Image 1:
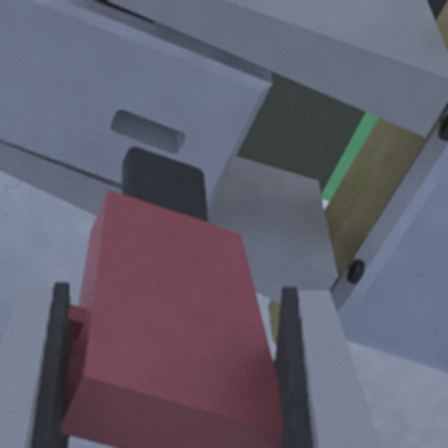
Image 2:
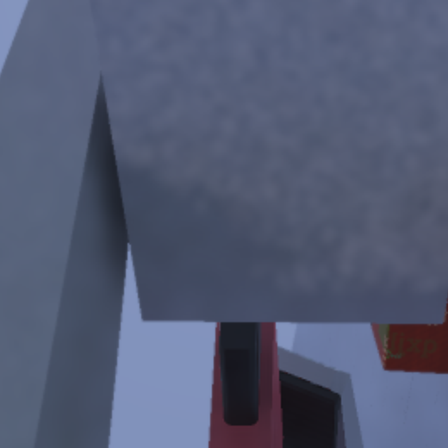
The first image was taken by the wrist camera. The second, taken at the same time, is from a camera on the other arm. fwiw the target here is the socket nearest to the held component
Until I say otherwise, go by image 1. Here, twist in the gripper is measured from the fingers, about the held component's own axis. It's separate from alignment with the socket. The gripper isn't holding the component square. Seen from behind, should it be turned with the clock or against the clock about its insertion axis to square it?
It should be turned against the clock.
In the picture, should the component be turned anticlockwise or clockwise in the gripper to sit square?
anticlockwise
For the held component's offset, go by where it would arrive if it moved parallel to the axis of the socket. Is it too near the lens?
Yes
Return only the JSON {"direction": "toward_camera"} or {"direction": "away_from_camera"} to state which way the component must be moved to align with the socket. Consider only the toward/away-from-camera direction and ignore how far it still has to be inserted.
{"direction": "away_from_camera"}
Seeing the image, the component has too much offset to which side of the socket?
The right
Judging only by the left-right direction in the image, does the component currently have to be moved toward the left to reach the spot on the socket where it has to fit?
Yes
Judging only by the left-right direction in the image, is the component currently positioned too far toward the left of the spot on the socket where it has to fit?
No
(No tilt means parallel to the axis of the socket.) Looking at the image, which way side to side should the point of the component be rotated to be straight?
Right
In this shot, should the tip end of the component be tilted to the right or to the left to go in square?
It should be tilted to the right.
